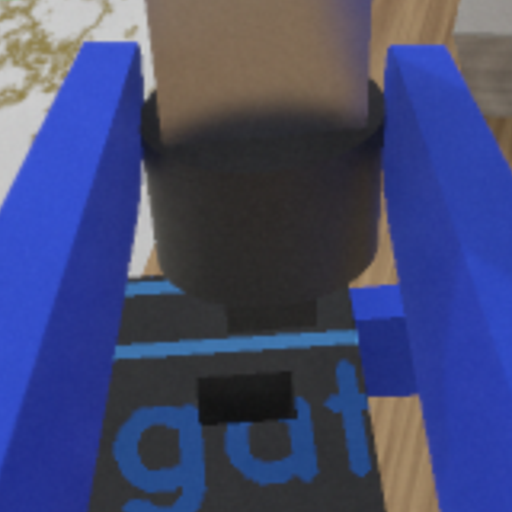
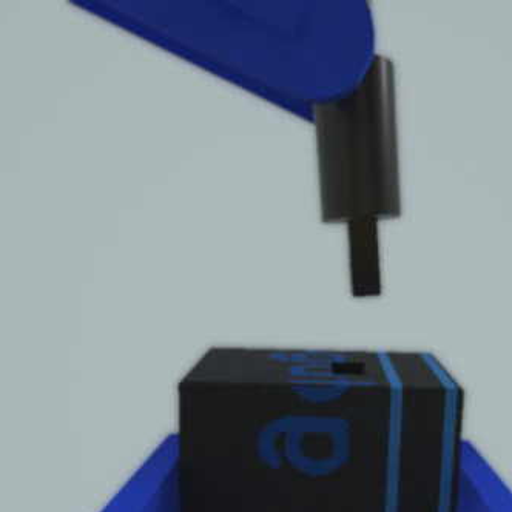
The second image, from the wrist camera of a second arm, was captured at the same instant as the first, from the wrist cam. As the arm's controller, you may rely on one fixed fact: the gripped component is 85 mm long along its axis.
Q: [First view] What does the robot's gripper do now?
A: Tilt the gripped component's back end 2° right and 6° away from the camera, pivoting on its tip. Shift the gripped component 1.9 mm left and 2.0 mm towards the camera. Then push it straight in.
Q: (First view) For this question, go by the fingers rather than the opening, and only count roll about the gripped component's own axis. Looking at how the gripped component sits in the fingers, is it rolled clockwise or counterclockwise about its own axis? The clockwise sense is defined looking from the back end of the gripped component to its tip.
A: Counterclockwise
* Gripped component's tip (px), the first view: (270, 310)
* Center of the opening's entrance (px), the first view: (246, 398)
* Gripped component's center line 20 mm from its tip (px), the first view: (264, 173)
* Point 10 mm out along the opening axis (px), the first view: (247, 330)
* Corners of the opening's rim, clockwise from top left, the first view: (196, 377), (292, 371), (298, 419), (199, 426)
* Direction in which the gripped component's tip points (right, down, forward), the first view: [0.04, 0.71, 0.71]
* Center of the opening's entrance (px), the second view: (349, 368)
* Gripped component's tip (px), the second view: (365, 295)
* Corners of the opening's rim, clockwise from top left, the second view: (331, 361), (364, 362), (368, 375), (332, 374)
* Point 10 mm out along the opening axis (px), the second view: (351, 294)
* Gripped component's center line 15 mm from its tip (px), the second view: (358, 177)
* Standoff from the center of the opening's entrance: 10.1 mm
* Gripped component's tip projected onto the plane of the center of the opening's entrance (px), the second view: (362, 371)
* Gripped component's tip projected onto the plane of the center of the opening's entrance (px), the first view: (268, 378)
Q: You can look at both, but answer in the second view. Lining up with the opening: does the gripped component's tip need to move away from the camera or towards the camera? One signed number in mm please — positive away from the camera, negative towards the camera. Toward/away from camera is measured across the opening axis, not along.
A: +2.0
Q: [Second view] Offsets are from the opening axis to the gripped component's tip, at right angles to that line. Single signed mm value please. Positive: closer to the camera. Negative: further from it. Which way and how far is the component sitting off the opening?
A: 2.0
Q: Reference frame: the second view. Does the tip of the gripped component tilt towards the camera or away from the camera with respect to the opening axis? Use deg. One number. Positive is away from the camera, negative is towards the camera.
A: -2
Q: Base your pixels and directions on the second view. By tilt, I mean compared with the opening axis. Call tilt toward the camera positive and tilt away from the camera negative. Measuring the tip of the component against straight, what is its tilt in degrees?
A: +2°
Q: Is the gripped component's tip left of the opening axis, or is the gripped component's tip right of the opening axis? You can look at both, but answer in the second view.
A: Right
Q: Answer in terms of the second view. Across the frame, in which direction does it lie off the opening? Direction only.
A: right
